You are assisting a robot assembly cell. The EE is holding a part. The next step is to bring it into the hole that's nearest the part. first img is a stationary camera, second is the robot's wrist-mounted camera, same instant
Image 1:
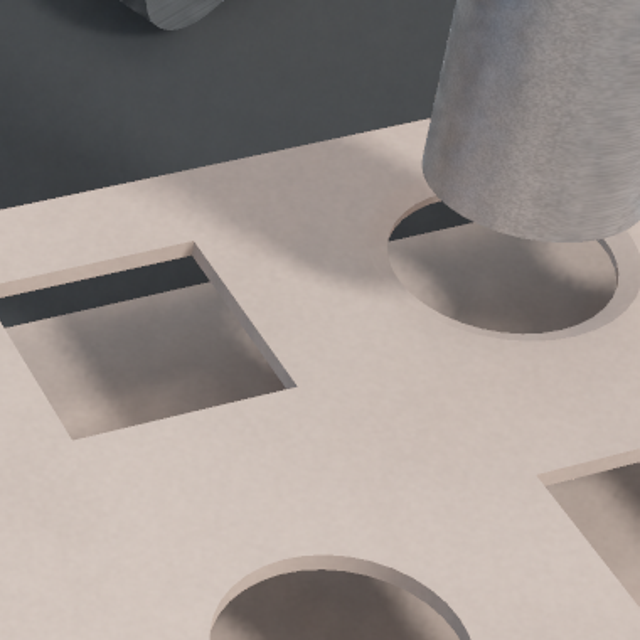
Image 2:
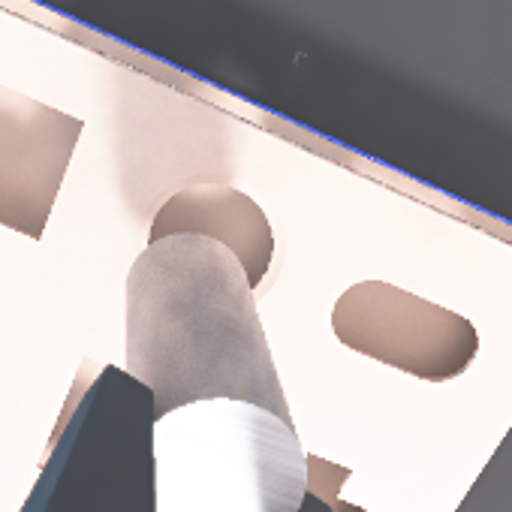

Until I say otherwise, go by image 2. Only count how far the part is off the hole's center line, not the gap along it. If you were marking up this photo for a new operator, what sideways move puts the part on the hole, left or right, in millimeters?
Right, 4 mm

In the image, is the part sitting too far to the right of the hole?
No

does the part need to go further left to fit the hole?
no

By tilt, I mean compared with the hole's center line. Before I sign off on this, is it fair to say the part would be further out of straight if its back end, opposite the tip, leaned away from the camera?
No

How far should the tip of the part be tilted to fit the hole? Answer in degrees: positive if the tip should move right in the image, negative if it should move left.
+4.2°

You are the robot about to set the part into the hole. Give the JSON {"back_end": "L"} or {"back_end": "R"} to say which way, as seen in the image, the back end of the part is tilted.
{"back_end": "R"}

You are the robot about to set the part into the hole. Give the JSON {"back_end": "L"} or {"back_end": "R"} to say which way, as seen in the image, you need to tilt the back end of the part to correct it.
{"back_end": "L"}

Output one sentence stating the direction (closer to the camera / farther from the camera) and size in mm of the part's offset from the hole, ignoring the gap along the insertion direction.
The part is 3 mm farther from the camera.
